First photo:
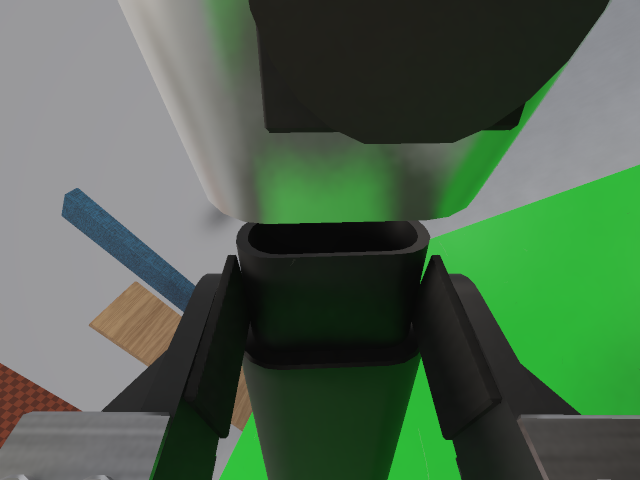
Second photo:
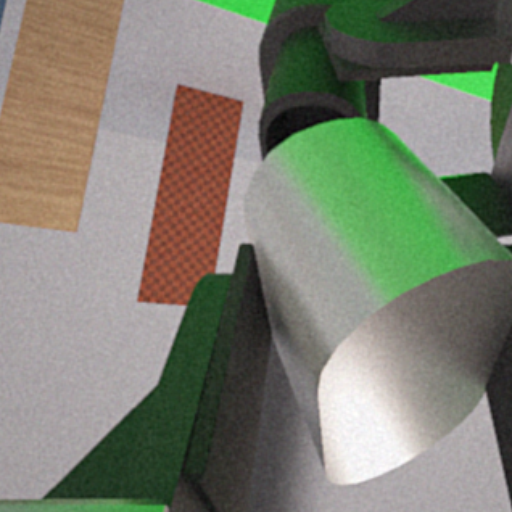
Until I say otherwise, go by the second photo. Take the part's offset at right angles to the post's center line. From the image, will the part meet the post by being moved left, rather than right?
Yes
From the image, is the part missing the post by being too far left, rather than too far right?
No
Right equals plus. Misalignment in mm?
3.0 mm
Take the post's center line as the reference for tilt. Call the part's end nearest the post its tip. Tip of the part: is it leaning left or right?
Left.
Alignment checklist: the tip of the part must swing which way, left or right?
right
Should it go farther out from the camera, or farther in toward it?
Farther out from the camera, 0.9 mm.
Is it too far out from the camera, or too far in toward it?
Too far in toward the camera, 0.9 mm.
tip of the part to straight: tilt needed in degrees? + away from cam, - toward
-2°
